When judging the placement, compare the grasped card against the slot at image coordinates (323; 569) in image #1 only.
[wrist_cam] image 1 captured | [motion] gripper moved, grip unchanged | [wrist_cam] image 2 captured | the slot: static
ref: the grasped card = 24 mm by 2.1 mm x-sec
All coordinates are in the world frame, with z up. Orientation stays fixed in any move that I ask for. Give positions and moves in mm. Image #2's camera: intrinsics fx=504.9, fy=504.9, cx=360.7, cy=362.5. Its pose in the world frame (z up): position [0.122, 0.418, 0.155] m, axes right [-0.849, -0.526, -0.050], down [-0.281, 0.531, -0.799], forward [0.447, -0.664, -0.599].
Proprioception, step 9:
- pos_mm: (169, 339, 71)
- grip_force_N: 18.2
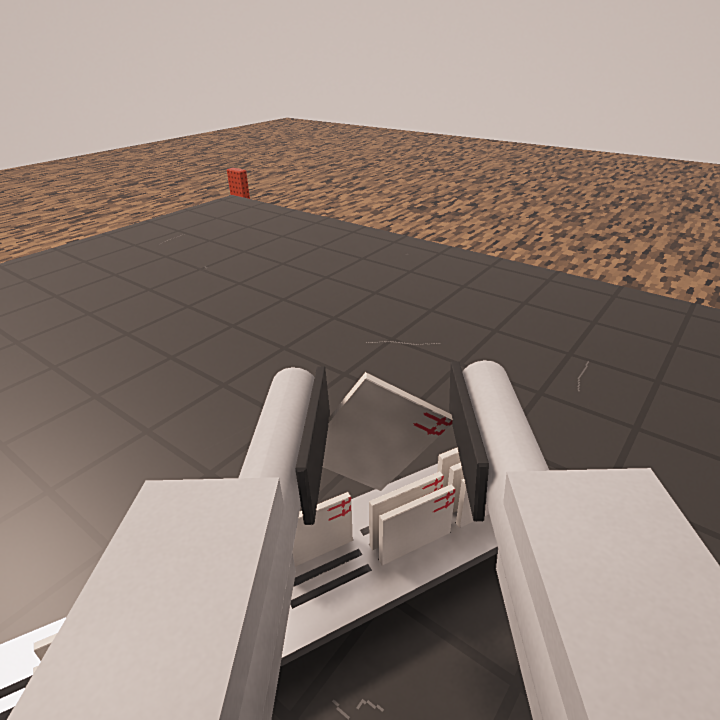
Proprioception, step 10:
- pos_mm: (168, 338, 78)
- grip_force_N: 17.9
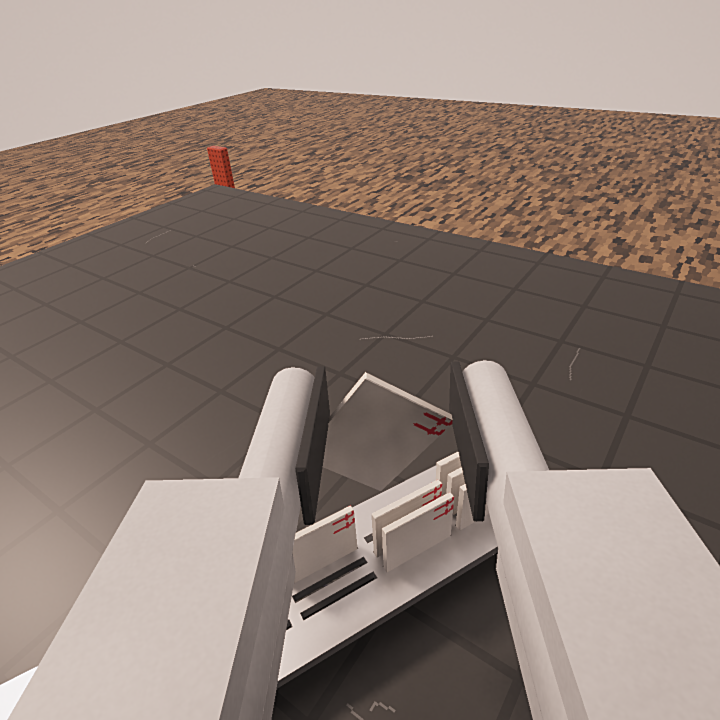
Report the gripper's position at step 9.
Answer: (169, 339, 71)
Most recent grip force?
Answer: 17.9 N
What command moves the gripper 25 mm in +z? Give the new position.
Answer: (168, 338, 103)
